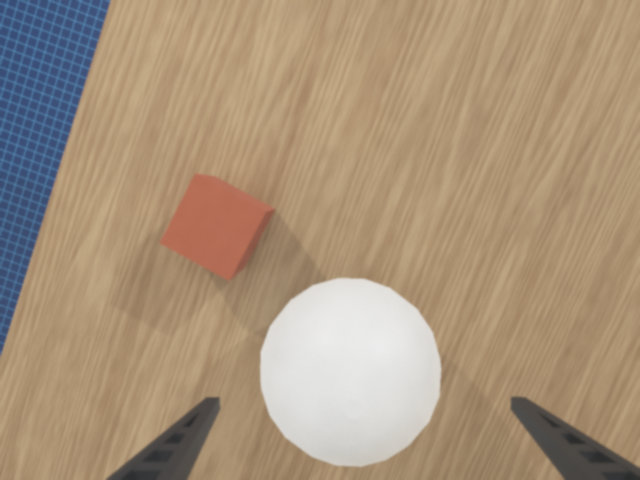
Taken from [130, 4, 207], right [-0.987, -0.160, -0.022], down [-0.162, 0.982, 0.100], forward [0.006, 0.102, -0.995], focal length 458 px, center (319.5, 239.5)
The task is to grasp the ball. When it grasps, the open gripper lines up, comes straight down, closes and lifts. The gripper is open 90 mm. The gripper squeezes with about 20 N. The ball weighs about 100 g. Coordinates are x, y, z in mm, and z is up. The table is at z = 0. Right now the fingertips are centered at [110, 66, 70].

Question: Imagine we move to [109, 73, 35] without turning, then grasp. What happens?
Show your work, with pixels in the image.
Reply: Open fingertips: [239, 378] and [471, 378]
Their height above the table: 35 mm
Way in: clear.
The fingers overlap it by 34 mm from their tips.
Width at the pads: 68 mm
Once gripped, the pads press on it head-on.
Weight: about 100 g
Center of mass: [349, 367], 4 mm horizontally from the middle of where it's gripped
The pads can hold that.
Answer: It's held firmly, and lifts cleanly.
